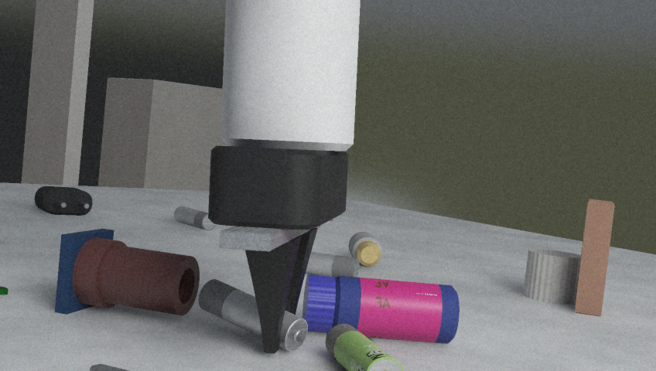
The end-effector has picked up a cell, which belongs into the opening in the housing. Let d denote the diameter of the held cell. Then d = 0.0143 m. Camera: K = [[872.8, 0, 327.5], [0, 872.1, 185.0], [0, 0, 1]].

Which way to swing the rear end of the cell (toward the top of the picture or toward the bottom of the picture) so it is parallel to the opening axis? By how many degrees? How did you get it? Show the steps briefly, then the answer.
Leading end at (209, 294)
50 mm back along its center line: (297, 335)
If it were straight, that would be at (318, 312)
The difference has a component of 26.0 px toward the bottom of the picture
At about 2.46 px/mm, that's 26.0 / 2.46 = 10.6 mm
Its rear end leans asin(10.6 / 50) = 12° that way, so its leading end points toward the top of the picture
Answer: 12° up

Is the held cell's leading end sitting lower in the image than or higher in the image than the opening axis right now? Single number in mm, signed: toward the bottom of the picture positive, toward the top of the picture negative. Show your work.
Leading end at (209, 294), opening at (186, 285)
Gap along the axis ≈ 11.0 mm
Pushed straight in, it lands at (186, 290)
Its miss has a component of 4.8 px toward the bottom of the picture
Scale that way ≈ 2.3 px/mm
Offset = 4.8 / 2.3 = 2.1 mm
Answer: 2.1

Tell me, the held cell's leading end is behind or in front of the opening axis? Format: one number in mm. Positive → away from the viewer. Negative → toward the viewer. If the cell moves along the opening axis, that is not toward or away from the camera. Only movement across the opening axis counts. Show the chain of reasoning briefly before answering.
Leading end at (209, 294), opening at (186, 285)
Gap along the axis ≈ 11.0 mm
Pushed straight in, it lands at (186, 290)
Its miss has a component of 0.9 px away from the viewer
Scale that way ≈ 0.93 px/mm
Offset = 0.9 / 0.93 = 1.0 mm
Answer: 1.0

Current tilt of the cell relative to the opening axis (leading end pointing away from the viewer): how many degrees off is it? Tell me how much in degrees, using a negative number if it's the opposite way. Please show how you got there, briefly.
If it were straight, the cell would be seen about 68° from end-on
It's seen about 51° from end-on
Its rear end leans 68 - 51 = 17° toward the viewer, so its leading end points away from the viewer
Answer: 17

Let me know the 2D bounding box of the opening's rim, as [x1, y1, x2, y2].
[178, 268, 194, 303]

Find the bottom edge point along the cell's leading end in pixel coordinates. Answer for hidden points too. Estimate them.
(204, 309)

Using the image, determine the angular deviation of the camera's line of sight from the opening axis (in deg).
66
